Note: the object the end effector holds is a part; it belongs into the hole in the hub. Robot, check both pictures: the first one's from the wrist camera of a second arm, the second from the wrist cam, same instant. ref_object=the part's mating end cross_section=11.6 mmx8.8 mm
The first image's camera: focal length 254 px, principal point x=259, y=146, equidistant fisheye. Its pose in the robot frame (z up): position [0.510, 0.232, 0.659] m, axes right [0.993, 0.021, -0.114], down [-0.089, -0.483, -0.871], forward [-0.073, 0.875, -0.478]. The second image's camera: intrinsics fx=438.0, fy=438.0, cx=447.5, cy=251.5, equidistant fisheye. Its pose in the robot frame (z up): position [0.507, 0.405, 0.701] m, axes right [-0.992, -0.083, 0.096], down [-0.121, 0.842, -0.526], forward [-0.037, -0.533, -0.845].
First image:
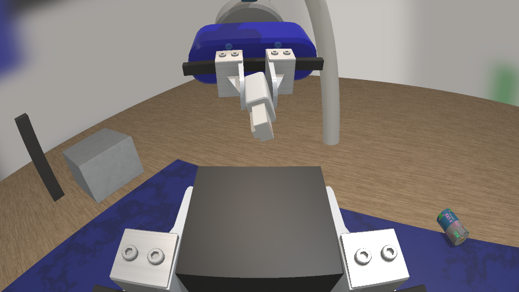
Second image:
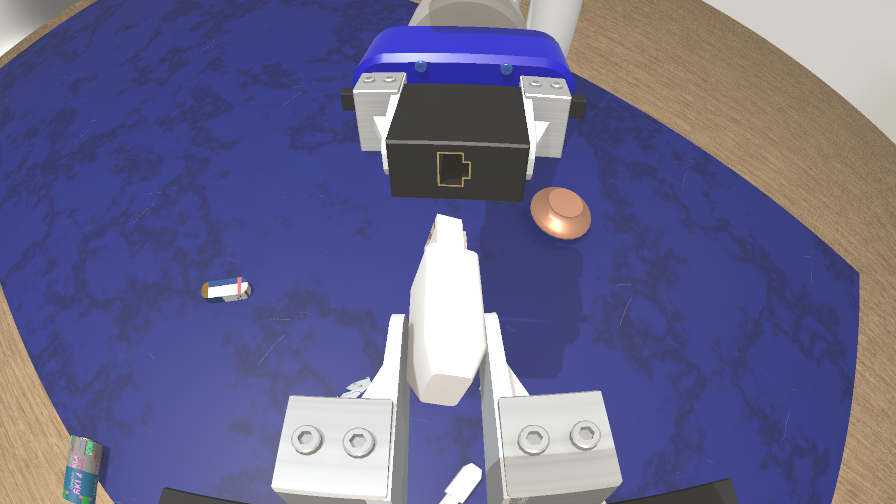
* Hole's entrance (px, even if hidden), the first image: x=264, y=184
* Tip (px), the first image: x=264, y=132
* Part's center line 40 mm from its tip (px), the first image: x=257, y=86
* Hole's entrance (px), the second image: x=450, y=169
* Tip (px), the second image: x=442, y=233
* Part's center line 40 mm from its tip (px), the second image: x=444, y=360
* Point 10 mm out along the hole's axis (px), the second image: x=448, y=189
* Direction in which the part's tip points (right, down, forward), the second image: [-0.02, -0.65, 0.76]
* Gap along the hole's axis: 30.8 mm
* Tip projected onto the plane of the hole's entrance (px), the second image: x=450, y=164
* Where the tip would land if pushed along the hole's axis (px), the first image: x=265, y=180
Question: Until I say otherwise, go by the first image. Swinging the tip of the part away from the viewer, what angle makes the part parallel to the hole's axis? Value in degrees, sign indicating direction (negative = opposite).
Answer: -7
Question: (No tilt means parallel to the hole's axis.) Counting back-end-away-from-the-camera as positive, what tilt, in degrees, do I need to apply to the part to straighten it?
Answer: 7 degrees
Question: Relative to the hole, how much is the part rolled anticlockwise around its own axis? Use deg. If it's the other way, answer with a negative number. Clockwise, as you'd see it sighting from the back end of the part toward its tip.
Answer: -18
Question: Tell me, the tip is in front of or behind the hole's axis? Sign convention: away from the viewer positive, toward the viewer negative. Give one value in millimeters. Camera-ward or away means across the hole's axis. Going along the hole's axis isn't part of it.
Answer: -2.1
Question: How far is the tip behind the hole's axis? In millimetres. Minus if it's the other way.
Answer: -2.1
